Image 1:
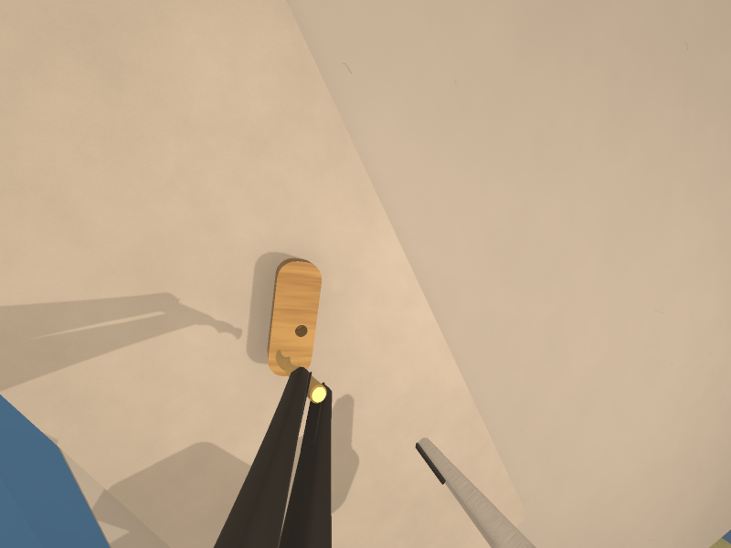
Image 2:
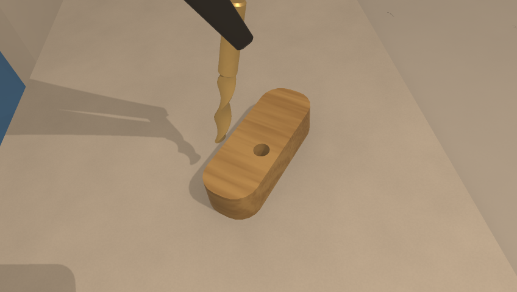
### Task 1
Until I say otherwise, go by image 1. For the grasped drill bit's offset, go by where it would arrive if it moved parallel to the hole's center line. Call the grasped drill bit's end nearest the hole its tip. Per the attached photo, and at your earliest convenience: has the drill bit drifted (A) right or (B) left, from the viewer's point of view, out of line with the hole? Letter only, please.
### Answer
B

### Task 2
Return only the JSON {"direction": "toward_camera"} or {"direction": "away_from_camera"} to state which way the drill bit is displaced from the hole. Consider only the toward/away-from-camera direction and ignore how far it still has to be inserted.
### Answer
{"direction": "away_from_camera"}

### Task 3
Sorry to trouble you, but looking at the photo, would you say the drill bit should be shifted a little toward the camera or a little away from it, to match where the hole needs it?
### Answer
toward

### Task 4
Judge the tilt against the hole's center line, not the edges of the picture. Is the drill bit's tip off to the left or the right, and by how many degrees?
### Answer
The left, 12°

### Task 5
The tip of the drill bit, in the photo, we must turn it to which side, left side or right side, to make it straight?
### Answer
right

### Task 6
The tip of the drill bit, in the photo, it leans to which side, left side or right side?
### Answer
left

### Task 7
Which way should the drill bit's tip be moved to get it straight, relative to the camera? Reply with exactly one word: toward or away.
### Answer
toward
